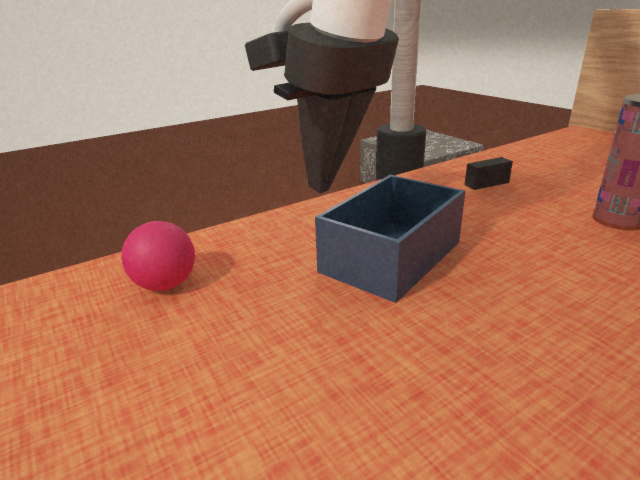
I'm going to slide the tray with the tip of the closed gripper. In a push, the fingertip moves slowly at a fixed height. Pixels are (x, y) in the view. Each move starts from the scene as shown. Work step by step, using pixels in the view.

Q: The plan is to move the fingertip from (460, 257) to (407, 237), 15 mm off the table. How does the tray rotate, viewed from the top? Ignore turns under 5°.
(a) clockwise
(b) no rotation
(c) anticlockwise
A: Center of mass: (392, 236)
Looking along the push, its line passes 21 mm right of the center of mass.
Pushing on the right turns it counterclockwise.
Answer: c

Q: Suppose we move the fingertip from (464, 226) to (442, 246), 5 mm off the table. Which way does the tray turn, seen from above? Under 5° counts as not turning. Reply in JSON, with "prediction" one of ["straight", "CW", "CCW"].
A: Center of mass: (392, 236)
Looking along the push, its line passes 36 mm left of the center of mass.
Pushing on the left turns it clockwise.
Answer: {"prediction": "CW"}

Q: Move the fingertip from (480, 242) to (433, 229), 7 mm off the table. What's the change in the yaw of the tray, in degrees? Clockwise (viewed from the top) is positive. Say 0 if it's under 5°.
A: Center of mass: (392, 236)
Looking along the push, its line passes 66 mm right of the center of mass.
Pushing on the right turns it counterclockwise.
Answer: -19

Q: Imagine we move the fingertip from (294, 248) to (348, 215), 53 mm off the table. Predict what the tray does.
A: Center of mass: (392, 236)
Looking along the push, its line passes 28 mm left of the center of mass.
Pushing on the left turns it clockwise.
Answer: It slides, and turns clockwise by about 10° (seen from above).
